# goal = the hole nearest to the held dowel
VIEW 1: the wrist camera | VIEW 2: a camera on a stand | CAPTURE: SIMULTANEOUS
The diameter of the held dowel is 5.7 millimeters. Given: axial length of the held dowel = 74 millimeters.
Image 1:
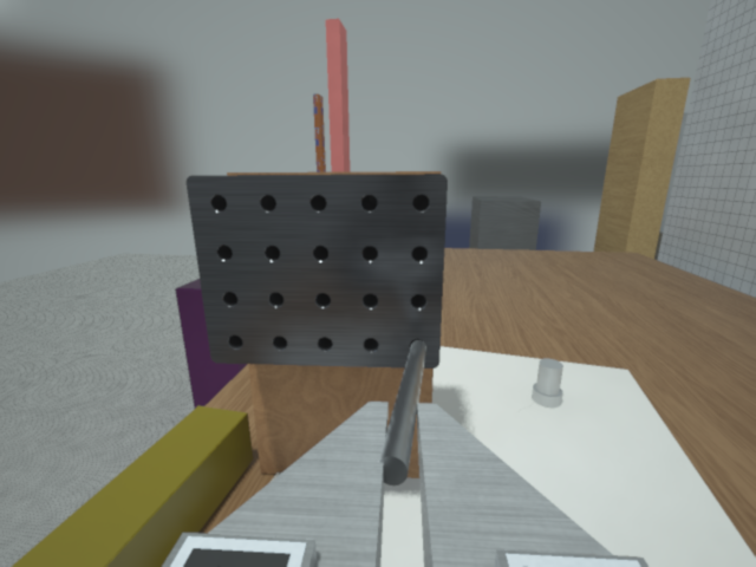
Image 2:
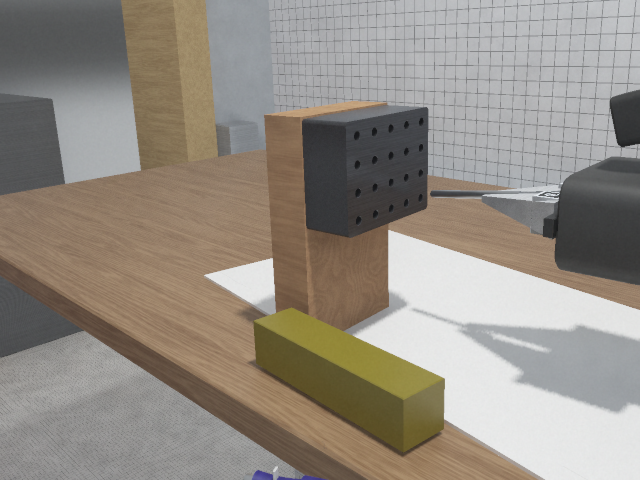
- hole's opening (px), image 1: (417, 346)
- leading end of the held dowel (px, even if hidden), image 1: (419, 345)
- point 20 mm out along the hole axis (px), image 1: (419, 371)
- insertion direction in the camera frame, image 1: [0.06, -0.27, 0.96]
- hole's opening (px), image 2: (420, 198)
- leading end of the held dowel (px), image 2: (431, 193)
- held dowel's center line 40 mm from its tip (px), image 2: (476, 194)
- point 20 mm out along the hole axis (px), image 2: (444, 201)
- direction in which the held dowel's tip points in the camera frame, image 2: [-0.66, -0.07, 0.75]
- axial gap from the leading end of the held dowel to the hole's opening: 8.7 mm
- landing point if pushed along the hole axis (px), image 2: (421, 192)
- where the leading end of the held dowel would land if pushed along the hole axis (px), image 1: (418, 336)
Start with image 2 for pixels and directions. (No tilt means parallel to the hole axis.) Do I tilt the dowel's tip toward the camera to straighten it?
Yes.
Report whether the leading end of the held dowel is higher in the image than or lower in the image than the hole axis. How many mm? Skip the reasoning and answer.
higher, 4.2 mm
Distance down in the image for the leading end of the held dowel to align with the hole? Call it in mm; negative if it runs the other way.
4.2
